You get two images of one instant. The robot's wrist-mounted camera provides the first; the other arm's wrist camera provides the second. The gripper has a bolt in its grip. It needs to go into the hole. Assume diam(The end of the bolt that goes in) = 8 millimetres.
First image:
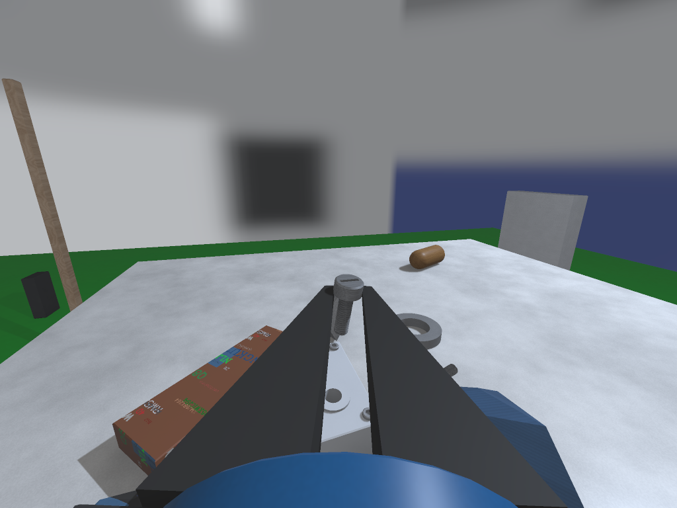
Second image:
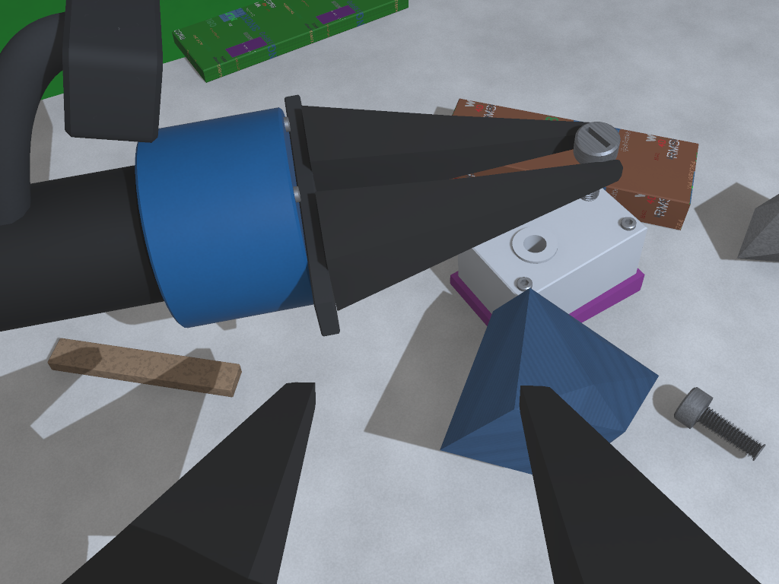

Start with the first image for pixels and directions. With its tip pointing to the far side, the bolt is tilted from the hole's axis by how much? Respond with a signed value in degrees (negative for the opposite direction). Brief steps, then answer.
Tip at x=340, y=331
30 mm back along its center line: x=348, y=284
If it were straight, that would be at x=342, y=282
The difference has a component of 1.1 px to the near side
At about 0.88 px/mm, that's 1.1 / 0.88 = 1.2 mm
Its rear end leans asin(1.2 / 30) = 2° that way, so its tip points to the far side
Answer: 2
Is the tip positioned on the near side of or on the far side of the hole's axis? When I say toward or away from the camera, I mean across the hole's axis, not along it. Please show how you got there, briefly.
The first image: tip at x=340, y=331, hole at x=333, y=395
The second image: tip at x=588, y=193, hole at x=534, y=243
Let g be the gap along the axis, d the offset away from the first image's camera, and s the offset to the right in the first image
s ≈ 2.8 mm
In the first image it looks 32.0 mm out along the axis: 0.67 g + 0.74 d - 0.01 s = 32.0
In the second image it looks 18.0 mm across the axis (right is positive): 0.94 d + 0.35 s = 18.0
Solving: g = 27.8 mm, d = 18.1 mm
Answer: far side
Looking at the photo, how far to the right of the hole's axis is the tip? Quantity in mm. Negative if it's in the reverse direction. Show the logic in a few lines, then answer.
Tip at x=340, y=331, hole at x=333, y=395
Gap along the axis ≈ 27.5 mm
Pushed straight in, it lands at x=339, y=370
Its miss has a component of 5.0 px right
Scale that way ≈ 1.78 px/mm
Offset = 5.0 / 1.78 = 2.8 mm
Answer: 2.8
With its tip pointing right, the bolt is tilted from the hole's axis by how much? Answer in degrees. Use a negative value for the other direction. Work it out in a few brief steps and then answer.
Tip at x=340, y=331
30 mm back along its center line: x=348, y=284
If it were straight, that would be at x=342, y=282
The difference has a component of 6.3 px right
At about 1.94 px/mm, that's 6.3 / 1.94 = 3.2 mm
Its rear end leans asin(3.2 / 30) = 6° that way, so its tip points left
Answer: -6
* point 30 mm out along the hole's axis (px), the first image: x=334, y=349
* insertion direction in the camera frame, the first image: [-0.03, 0.93, 0.36]
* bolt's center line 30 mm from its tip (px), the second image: x=597, y=141
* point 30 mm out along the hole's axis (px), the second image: x=539, y=193
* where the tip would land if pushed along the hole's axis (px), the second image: x=580, y=240
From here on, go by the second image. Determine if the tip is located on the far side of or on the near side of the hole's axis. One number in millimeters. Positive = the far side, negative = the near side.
4.5
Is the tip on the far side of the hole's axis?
yes
